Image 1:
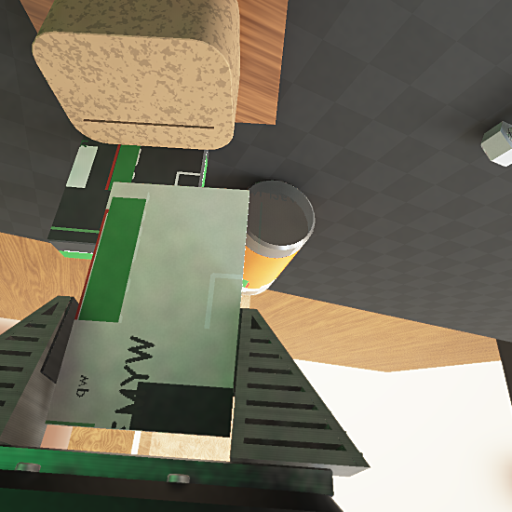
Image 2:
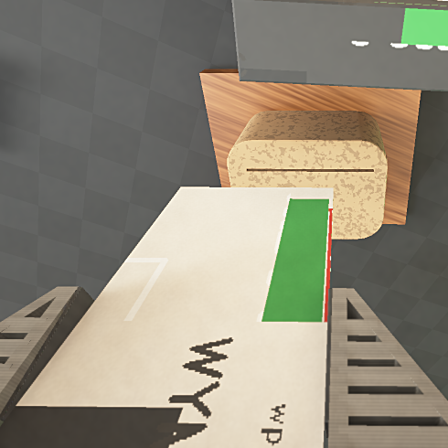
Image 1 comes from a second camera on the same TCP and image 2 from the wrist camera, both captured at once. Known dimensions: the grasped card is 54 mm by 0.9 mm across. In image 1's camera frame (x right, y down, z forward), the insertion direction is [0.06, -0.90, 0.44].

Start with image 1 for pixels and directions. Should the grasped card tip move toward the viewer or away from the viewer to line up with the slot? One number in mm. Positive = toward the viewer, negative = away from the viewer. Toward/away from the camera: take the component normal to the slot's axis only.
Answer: +1
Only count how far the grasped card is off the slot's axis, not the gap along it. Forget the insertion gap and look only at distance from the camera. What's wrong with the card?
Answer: Too far from the camera.
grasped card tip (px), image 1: [181, 186]
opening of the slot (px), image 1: [148, 124]
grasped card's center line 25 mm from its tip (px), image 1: [171, 242]
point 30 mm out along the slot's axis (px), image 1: [132, 184]
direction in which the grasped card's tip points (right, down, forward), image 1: [0.06, -0.90, 0.44]
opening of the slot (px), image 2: [310, 170]
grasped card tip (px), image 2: [257, 188]
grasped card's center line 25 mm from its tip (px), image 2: [239, 233]
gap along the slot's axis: 25 mm
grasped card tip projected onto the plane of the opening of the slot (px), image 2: [269, 156]
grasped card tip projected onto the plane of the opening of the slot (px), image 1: [190, 137]
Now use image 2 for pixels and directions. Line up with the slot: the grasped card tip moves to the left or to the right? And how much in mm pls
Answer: 18 mm right
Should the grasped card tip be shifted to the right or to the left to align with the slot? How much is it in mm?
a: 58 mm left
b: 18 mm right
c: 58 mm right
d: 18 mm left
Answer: b
